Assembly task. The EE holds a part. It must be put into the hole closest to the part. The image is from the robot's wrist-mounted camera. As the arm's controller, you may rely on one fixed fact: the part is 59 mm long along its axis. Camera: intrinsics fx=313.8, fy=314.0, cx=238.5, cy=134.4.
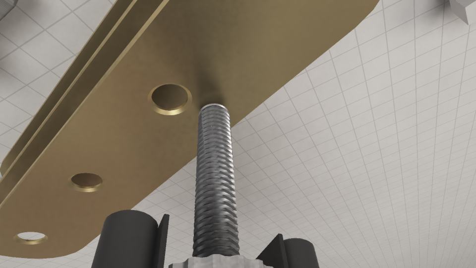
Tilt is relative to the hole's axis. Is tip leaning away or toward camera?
away
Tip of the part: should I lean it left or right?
Left.
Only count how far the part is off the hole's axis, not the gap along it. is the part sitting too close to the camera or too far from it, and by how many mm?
too far from the camera, 6.7 mm
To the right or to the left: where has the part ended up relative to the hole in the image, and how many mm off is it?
To the right, 12.6 mm
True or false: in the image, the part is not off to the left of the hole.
True
